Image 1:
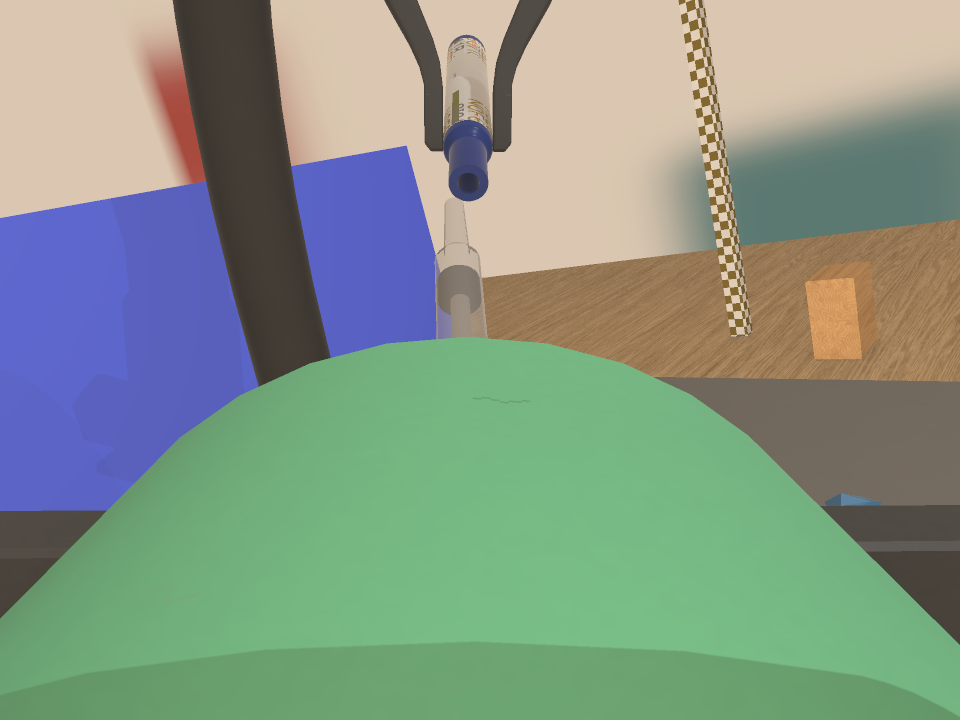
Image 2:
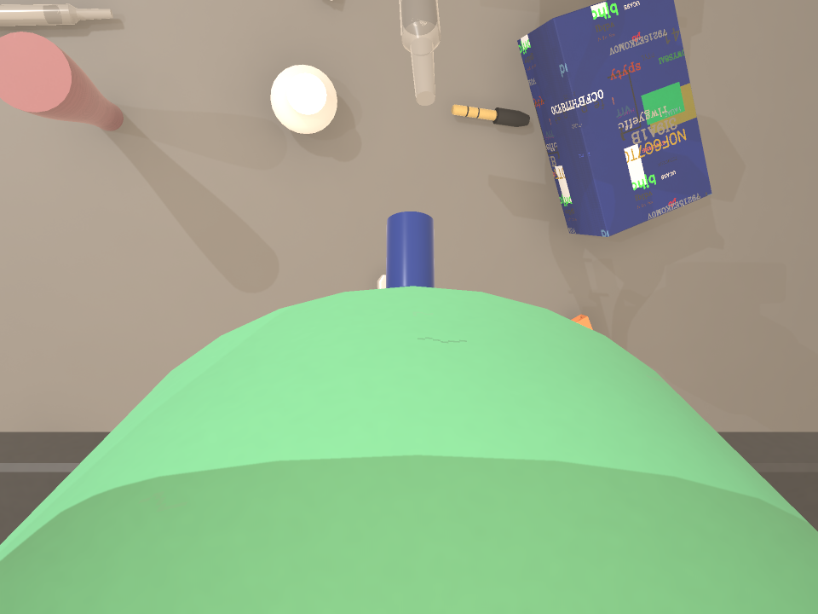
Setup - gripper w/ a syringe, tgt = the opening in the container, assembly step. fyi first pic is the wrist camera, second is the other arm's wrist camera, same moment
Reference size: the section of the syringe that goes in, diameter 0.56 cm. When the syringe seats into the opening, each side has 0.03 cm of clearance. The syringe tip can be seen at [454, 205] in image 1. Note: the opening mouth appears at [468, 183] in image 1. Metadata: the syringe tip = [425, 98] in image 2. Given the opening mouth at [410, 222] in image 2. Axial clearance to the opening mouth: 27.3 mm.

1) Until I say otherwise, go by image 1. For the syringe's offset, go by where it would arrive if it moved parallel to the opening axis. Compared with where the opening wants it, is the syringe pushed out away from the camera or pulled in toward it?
Pulled in

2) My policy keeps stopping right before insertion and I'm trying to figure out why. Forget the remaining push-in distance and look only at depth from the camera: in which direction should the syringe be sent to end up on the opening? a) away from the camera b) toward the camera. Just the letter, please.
a

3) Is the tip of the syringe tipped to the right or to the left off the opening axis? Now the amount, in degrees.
left, 3°

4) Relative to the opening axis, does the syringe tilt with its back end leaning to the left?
no

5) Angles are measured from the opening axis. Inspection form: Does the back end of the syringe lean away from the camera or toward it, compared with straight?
The back end leans 7° away from the camera.

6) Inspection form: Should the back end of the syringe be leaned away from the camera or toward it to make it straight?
The back end should be leaned 7° toward the camera.

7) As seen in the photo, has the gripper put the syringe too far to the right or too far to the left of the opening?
It has put it too far to the left.

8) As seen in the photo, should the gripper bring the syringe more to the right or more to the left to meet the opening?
It should bring it more to the right.
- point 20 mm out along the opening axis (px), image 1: [468, 221]
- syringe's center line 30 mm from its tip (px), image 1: [459, 294]
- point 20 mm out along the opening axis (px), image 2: [410, 147]
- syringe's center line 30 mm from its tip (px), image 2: [418, 8]
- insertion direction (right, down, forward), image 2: [0.00, 0.95, -0.30]
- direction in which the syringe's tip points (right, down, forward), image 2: [0.04, 0.91, -0.41]
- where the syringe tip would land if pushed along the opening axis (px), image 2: [426, 204]
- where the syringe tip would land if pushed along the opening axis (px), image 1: [455, 153]
